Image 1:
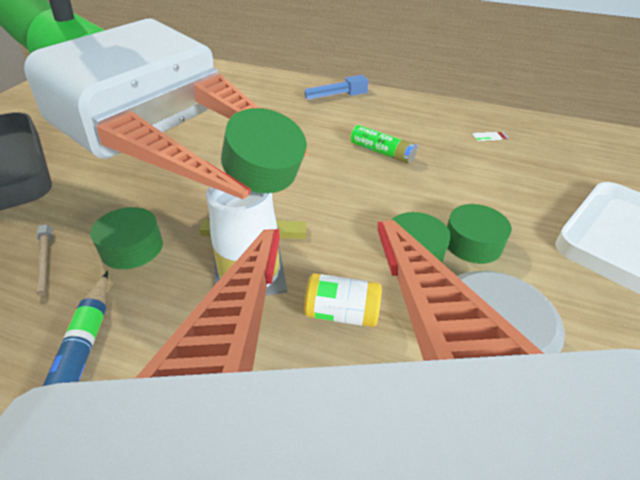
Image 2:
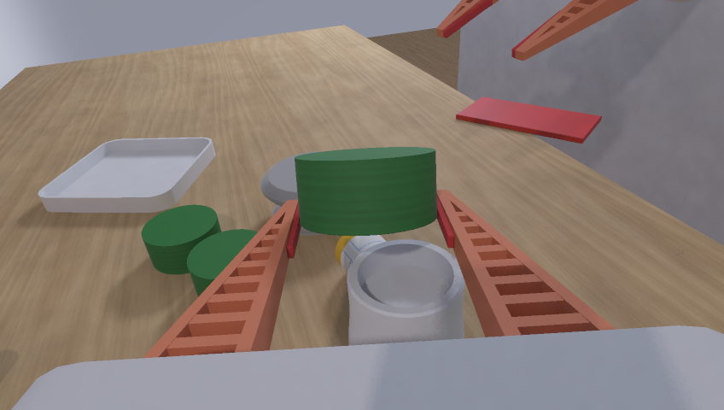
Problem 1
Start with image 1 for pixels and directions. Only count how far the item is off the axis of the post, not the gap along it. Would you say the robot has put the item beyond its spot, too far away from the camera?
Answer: Yes
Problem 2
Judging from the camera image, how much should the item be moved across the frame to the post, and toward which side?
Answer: 15.1 mm toward the left
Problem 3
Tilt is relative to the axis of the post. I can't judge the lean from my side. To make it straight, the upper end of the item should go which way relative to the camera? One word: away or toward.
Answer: away
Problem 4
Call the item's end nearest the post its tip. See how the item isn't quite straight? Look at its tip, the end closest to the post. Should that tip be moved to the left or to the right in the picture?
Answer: Right
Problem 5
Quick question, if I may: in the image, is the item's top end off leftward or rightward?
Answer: It is off 14° rightward.
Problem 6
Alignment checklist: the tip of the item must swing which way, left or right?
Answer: right
